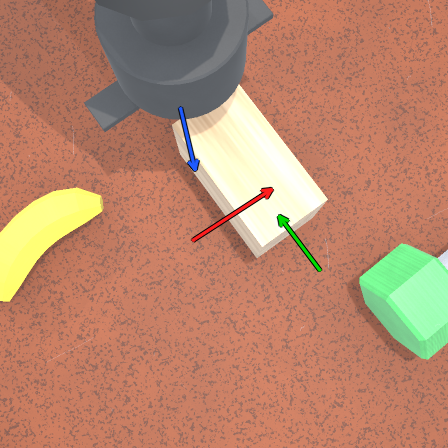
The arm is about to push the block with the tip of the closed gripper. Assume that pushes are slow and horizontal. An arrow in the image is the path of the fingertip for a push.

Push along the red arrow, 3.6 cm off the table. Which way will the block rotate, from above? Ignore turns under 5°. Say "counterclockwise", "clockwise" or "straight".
counterclockwise
